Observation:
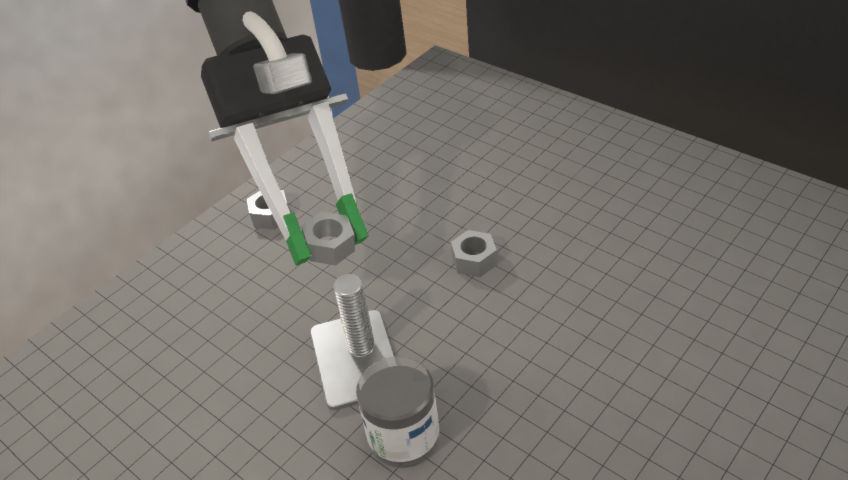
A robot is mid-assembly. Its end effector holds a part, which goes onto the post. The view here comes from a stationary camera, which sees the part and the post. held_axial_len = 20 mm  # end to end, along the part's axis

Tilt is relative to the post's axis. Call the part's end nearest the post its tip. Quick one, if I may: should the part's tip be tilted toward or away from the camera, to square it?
Toward
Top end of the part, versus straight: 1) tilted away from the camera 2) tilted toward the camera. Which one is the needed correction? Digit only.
1
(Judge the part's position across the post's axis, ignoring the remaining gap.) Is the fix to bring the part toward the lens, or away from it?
Toward the lens, 43.6 mm.
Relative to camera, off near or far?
Far
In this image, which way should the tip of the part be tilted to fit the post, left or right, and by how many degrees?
Right, 6 degrees
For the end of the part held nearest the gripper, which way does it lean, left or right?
right
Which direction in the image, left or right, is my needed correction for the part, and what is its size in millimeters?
Right, 8.0 mm
